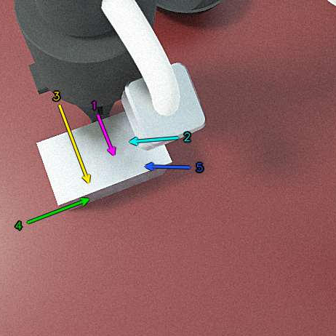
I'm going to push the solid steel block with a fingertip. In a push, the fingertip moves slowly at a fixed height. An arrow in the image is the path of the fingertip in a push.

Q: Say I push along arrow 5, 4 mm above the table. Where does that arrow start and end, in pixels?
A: From (189, 167) to (146, 166)

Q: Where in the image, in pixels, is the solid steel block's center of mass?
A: (104, 160)

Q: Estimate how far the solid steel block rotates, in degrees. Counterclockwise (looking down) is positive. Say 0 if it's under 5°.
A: 0
